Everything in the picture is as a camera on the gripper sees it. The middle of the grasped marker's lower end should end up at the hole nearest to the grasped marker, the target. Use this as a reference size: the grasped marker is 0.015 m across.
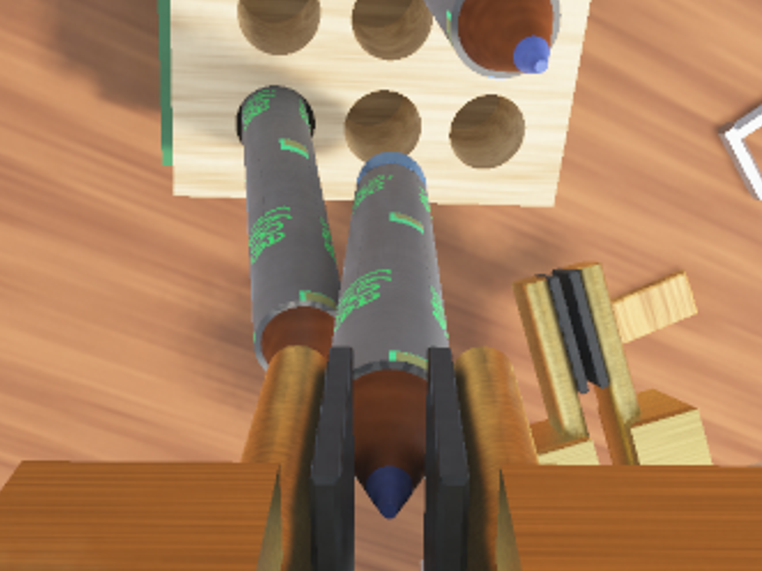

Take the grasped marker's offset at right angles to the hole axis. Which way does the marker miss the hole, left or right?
left
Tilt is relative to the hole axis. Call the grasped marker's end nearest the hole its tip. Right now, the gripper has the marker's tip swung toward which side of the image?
Right
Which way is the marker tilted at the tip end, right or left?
Right
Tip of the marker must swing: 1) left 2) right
1
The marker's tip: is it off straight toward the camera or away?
Away, by 12.8°.
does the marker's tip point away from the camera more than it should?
yes
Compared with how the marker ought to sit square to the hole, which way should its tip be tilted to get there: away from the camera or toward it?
Toward it
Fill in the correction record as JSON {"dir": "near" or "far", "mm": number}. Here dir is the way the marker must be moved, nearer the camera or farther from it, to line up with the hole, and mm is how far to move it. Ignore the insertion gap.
{"dir": "near", "mm": 3}
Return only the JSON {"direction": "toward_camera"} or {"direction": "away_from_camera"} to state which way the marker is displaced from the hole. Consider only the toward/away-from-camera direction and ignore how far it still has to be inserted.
{"direction": "away_from_camera"}
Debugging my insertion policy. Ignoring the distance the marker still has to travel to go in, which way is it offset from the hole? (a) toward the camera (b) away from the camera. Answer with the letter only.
b
